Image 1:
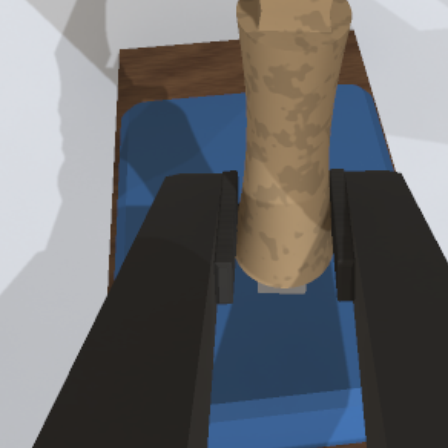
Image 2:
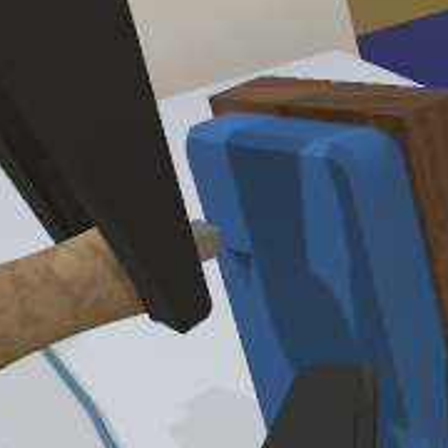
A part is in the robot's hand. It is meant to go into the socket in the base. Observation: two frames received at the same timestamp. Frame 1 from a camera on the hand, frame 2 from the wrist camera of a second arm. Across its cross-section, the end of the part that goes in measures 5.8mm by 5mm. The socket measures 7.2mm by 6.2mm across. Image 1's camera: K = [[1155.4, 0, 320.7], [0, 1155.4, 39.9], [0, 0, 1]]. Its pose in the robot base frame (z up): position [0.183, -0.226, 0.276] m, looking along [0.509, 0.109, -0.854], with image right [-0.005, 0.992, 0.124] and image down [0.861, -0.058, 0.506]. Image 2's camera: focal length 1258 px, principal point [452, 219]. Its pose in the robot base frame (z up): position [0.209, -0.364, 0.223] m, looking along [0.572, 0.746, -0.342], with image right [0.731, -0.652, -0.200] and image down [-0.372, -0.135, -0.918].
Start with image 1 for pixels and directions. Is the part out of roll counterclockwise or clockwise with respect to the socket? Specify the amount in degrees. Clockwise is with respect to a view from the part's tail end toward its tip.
clockwise, 5°

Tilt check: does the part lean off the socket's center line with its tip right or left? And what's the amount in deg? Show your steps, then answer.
Tip at [281, 283]
30 mm back along its center line: [290, 83]
If it were straight, that would be at [270, 78]
The difference has a component of 20.8 px right
At about 9.18 px/mm, that's 20.8 / 9.18 = 2.3 mm
Its tail end leans asin(2.3 / 30) = 4° that way, so its tip points left
Answer: left, 4°

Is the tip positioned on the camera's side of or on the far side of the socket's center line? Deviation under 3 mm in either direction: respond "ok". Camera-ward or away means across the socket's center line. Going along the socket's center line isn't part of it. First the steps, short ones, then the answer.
Image 1: tip at [281, 283], socket at [362, 275]
Image 2: tip at [211, 234], socket at [241, 263]
Let g be the gap along the axis, d the offset away from image 1's camera, and s the offset to the right in image 1
s ≈ -10.4 mm
In image 1 it looks -1.0 mm out along the axis: 0.74 g + 0.67 d + 0.03 s = -1.0
In image 2 it looks -5.2 mm across the axis (down is positive): 0.88 d - 0.47 s = -5.2
Solving: g = 9.4 mm, d = -11.5 mm
Answer: camera's side

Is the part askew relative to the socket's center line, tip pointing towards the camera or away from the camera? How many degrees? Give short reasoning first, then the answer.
Tip at [281, 283]
30 mm back along its center line: [290, 83]
If it were straight, that would be at [270, 78]
The difference has a component of 5.6 px towards the camera
At about 4.97 px/mm, that's 5.6 / 4.97 = 1.1 mm
Its tail end leans asin(1.1 / 30) = 2° that way, so its tip points away from the camera
Answer: away, 2°
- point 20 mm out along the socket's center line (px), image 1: [361, 156]
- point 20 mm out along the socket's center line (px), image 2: [125, 320]
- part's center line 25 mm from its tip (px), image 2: [34, 301]
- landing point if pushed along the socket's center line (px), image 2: [268, 208]
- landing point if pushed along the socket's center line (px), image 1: [284, 340]

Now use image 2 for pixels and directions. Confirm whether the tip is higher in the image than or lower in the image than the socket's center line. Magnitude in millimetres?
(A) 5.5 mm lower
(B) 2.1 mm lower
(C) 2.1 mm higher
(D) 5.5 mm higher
D

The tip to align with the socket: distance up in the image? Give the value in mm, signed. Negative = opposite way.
-5.5
